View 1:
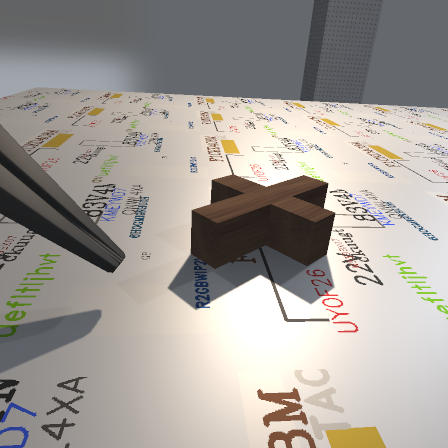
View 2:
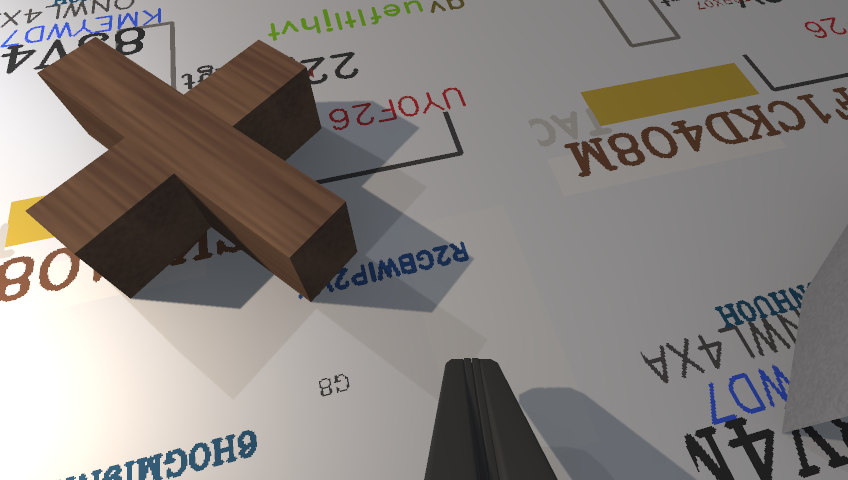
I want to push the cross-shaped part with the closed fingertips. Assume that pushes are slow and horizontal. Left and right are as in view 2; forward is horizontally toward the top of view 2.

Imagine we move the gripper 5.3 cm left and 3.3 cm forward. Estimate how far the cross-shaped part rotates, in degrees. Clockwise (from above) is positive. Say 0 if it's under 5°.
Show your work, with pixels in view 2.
The push goes from (470, 365) to (235, 224).
In view 2, it goes mostly left.
The center of mass is at (197, 162). Projected to the push's height, it's at (195, 158).
The push's line passes below the center of mass.
Pushing left, below the center of mass, turns it clockwise.
Answer: 9
